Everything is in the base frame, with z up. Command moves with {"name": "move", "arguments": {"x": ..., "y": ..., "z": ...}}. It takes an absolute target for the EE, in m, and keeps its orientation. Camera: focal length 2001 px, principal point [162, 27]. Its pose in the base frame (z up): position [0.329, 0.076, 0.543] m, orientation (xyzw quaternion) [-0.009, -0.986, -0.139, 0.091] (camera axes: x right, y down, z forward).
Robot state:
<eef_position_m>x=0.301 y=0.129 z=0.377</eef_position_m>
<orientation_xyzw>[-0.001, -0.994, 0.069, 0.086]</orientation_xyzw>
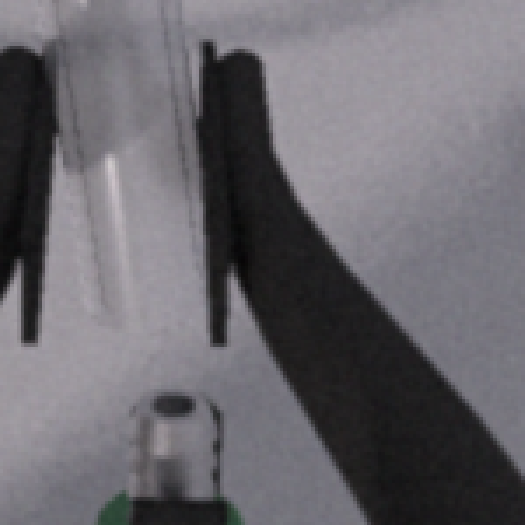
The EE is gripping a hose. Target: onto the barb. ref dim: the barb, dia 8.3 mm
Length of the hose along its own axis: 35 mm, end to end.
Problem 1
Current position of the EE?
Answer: x=0.301 y=0.129 z=0.377
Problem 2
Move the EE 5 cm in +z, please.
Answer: {"name": "move", "arguments": {"x": 0.301, "y": 0.129, "z": 0.427}}
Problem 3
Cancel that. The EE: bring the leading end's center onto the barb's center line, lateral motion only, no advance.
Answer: {"name": "move", "arguments": {"x": 0.298, "y": 0.129, "z": 0.373}}
